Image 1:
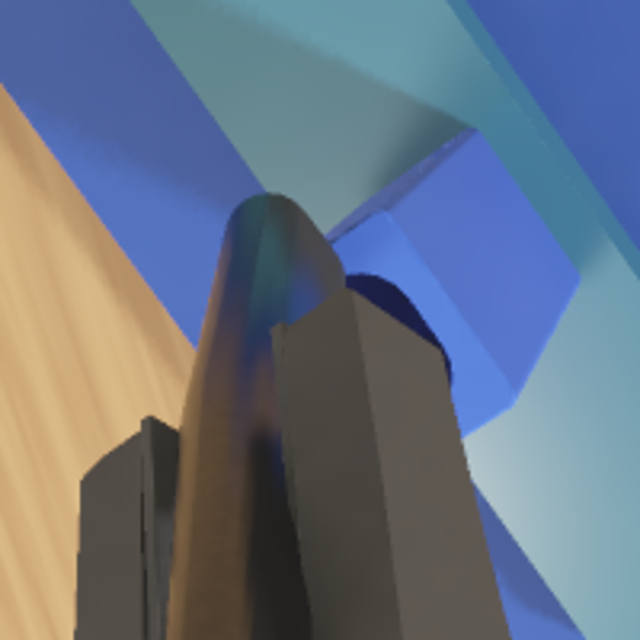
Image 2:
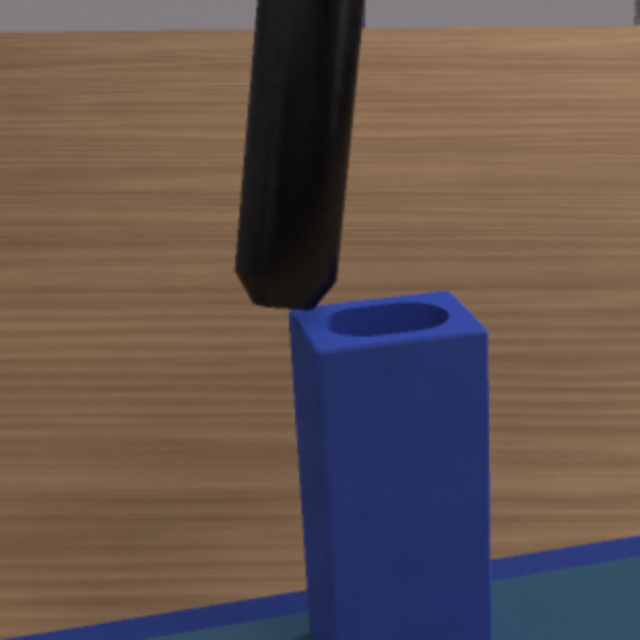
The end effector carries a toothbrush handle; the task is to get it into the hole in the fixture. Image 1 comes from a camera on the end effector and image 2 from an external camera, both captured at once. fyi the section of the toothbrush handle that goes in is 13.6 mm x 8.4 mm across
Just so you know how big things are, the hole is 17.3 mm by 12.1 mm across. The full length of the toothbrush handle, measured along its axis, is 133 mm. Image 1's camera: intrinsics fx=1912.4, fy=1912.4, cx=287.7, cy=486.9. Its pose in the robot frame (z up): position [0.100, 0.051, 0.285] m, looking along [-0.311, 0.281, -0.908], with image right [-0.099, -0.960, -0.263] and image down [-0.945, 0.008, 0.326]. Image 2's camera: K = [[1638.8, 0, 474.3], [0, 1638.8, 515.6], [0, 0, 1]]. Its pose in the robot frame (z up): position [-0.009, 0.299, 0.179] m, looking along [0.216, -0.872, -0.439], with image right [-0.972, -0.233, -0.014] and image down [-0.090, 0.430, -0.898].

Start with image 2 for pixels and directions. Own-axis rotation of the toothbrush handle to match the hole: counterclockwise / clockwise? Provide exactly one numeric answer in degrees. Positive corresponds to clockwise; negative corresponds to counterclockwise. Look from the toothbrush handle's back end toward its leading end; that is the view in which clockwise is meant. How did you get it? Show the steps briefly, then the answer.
Across its leading end, its midline runs from (252, 303) to (313, 308)
Matched to the hole, that would run from (253, 303) to (313, 308)
So it's rolled about 2° clockwise
So: -2
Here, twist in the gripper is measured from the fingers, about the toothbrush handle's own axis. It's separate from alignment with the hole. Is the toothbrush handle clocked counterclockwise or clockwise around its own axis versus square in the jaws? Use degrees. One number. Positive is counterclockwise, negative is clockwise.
-4
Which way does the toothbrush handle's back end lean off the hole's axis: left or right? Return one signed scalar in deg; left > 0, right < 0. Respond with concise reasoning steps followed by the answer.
Leading end at (283, 306)
30 mm back along its center line: (304, 73)
If it were straight, that would be at (267, 75)
The difference has a component of 36.3 px right
At about 7.97 px/mm, that's 36.3 / 7.97 = 4.6 mm
Its back end leans asin(4.6 / 30) = 9° that way, so its leading end points left
So: -9
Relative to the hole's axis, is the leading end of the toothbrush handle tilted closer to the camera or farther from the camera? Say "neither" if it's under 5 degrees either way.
closer
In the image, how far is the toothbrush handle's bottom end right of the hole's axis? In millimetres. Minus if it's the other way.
-13.7
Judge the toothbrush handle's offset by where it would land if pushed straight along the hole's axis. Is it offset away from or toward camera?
Toward
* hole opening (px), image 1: (377, 353)
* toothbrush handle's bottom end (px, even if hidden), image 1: (287, 246)
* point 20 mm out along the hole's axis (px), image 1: (328, 412)
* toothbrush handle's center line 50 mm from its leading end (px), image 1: (263, 437)
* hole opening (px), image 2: (386, 318)
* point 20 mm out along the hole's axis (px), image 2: (380, 172)
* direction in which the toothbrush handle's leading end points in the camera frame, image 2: [-0.12, 0.96, 0.25]
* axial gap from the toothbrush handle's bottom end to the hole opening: 3.5 mm
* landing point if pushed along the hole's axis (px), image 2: (285, 330)
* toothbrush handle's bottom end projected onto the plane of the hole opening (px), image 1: (296, 238)
